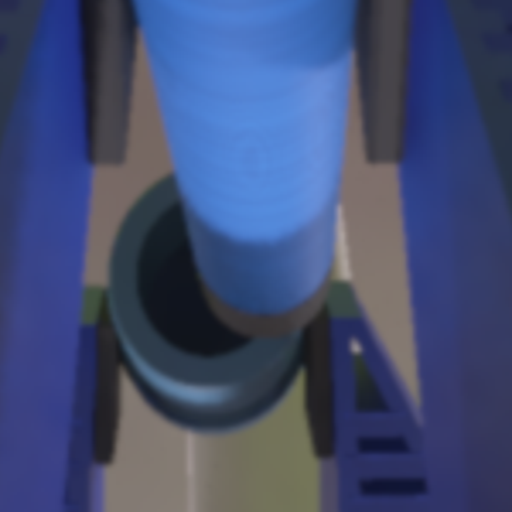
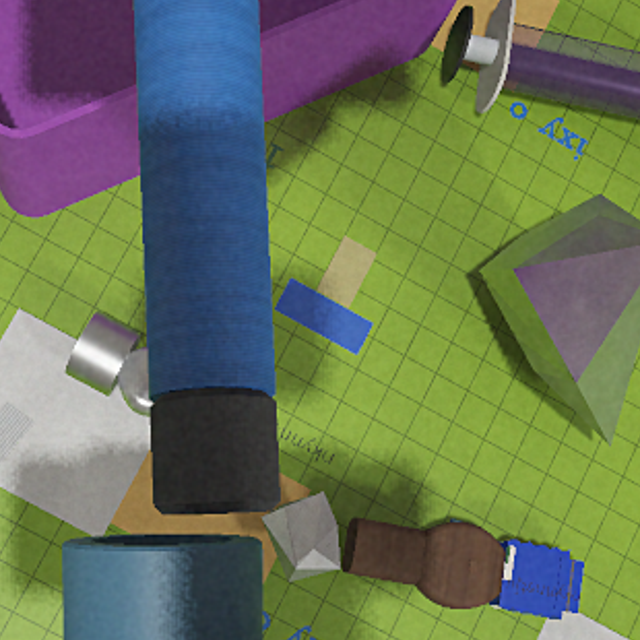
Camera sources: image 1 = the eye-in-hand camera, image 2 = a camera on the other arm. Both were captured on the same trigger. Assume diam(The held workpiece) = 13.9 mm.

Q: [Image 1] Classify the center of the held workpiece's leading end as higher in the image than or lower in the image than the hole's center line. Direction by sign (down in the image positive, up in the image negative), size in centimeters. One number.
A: -0.03
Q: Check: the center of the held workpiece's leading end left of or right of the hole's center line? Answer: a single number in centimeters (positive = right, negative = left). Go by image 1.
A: 0.60
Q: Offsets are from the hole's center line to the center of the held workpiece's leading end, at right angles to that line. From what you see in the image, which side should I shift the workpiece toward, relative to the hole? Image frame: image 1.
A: The left
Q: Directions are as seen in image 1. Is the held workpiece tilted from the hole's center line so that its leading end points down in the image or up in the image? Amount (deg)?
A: down, 3°
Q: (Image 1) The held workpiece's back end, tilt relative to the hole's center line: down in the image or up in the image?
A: up
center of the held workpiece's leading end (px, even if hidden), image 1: (266, 264)
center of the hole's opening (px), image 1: (209, 272)
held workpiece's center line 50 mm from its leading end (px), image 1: (255, 112)
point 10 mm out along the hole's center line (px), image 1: (207, 256)
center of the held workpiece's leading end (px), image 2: (217, 513)
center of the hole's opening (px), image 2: (162, 539)
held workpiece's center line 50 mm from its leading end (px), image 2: (198, 62)
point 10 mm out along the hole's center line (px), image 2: (161, 447)
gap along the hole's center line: 0.28 cm
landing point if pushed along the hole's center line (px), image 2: (217, 538)
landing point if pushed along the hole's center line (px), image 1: (265, 268)
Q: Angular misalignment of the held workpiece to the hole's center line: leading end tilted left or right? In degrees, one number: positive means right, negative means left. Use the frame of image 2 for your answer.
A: 2
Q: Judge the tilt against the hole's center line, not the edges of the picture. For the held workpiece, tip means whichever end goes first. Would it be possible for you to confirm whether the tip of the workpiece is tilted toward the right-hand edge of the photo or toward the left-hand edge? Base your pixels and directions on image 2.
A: It is tilted toward the right-hand edge.
